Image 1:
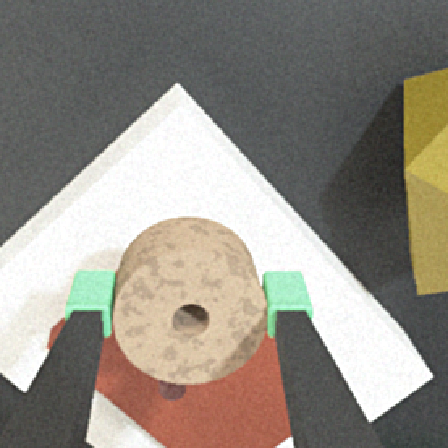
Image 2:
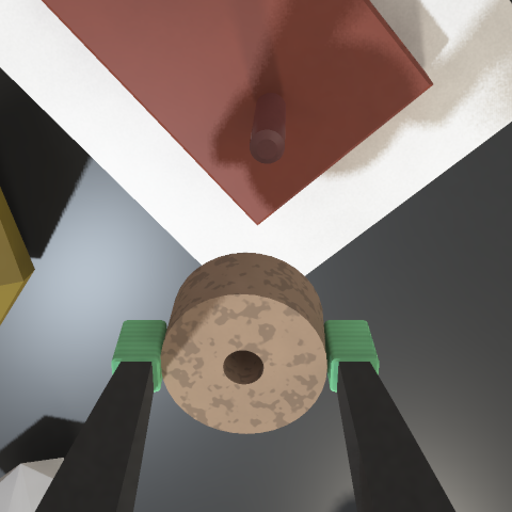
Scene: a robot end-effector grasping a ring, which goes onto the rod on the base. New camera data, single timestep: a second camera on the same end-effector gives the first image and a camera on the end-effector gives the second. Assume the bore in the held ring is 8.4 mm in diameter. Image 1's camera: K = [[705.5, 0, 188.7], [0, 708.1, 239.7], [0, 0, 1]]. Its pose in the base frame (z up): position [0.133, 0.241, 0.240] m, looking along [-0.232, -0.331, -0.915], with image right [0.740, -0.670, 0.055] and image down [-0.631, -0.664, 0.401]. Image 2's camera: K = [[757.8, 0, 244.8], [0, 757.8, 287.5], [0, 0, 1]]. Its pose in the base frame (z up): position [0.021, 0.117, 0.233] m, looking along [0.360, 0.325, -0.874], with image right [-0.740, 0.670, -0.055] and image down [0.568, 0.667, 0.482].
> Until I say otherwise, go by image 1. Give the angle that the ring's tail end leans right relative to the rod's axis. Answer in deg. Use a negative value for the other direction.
0
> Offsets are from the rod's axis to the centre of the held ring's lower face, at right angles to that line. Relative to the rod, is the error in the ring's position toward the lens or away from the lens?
Toward the lens
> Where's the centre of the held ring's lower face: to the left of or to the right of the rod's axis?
Right
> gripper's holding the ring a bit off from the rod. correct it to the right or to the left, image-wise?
to the left
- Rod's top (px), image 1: (172, 393)
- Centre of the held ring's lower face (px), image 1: (186, 279)
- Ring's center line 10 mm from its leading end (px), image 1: (188, 299)
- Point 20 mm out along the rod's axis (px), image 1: (175, 441)
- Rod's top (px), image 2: (266, 149)
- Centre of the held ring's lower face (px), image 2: (247, 319)
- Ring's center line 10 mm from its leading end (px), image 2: (245, 343)
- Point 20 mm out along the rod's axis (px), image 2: (263, 183)
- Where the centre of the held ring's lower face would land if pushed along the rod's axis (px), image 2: (249, 305)
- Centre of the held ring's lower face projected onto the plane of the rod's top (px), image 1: (185, 267)
